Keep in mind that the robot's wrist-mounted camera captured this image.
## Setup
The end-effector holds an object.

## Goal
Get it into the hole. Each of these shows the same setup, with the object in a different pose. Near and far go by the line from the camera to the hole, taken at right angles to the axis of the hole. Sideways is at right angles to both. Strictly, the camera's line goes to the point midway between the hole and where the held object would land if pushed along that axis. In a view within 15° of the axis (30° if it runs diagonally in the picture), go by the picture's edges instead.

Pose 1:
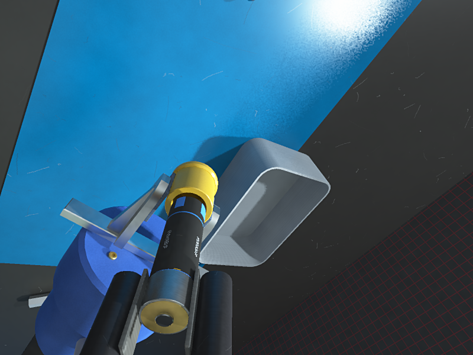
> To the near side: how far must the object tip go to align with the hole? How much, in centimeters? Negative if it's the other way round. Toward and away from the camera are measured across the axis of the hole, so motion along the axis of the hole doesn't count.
0.00
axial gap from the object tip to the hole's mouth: 0.31 cm

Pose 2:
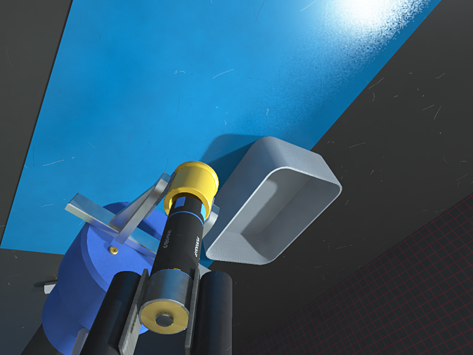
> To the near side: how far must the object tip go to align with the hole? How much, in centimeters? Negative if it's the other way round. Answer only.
-0.15
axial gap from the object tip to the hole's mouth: 0.49 cm

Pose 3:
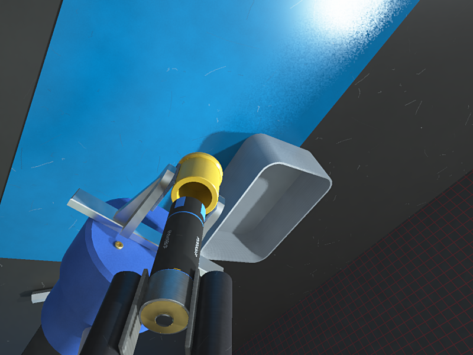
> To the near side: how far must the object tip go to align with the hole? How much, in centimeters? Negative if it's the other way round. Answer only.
0.43
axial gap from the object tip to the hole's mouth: 0.76 cm

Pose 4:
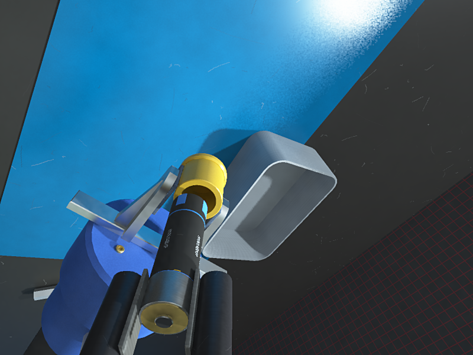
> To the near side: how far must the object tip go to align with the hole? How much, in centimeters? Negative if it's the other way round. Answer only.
0.41
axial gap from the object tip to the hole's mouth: 0.17 cm

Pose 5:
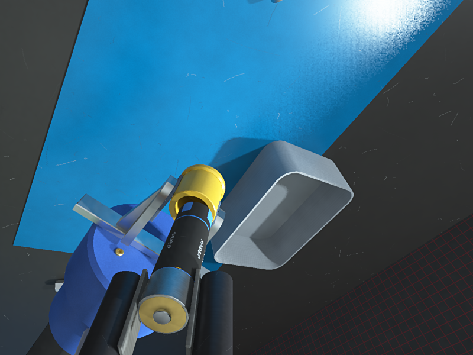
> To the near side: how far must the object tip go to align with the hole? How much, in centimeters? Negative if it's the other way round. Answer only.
0.02
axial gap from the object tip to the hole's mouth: 0.34 cm

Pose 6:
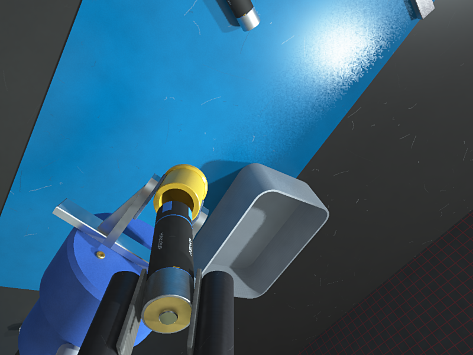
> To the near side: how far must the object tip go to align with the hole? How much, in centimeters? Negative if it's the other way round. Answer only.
0.27
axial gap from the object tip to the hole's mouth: 0.74 cm

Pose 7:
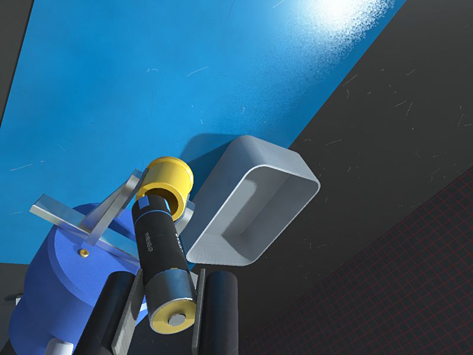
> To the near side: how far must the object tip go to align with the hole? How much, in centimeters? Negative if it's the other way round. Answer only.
0.31
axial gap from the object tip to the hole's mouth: 0.31 cm

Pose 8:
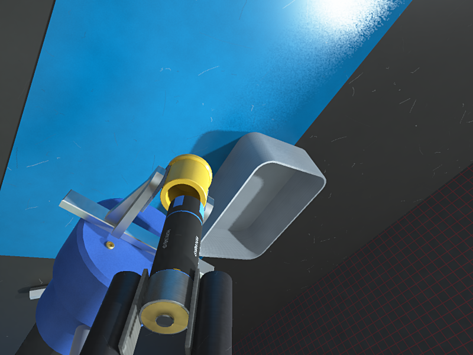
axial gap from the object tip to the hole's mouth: 1.04 cm
